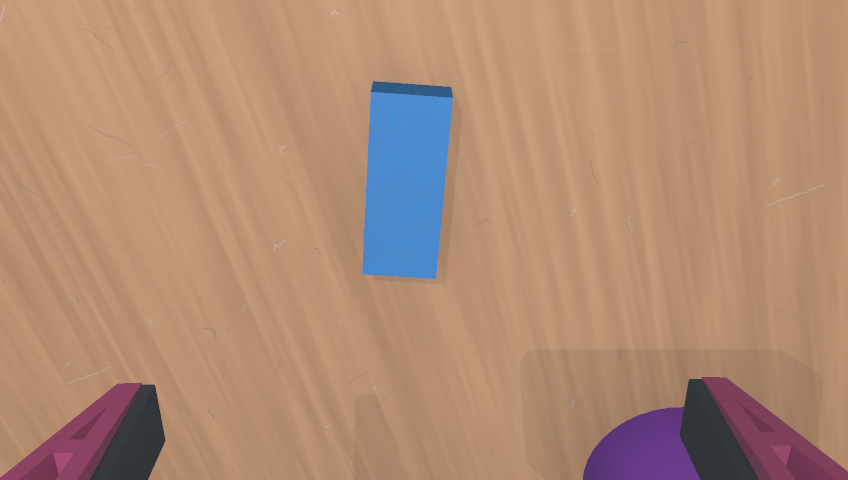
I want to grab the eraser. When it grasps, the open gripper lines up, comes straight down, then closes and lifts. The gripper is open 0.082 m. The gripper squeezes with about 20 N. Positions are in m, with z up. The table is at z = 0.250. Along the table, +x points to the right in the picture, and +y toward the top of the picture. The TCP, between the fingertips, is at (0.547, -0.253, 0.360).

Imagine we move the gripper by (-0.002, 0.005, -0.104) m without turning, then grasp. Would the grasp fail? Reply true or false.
false
